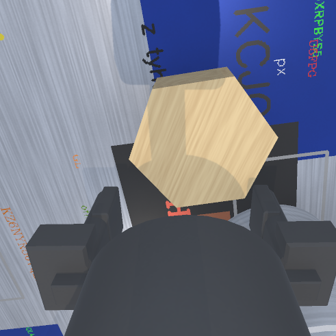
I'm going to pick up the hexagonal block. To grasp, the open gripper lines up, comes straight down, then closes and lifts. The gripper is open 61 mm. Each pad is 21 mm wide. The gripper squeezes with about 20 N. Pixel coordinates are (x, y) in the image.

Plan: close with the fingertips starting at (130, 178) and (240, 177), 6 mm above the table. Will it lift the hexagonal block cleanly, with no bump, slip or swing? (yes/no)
no
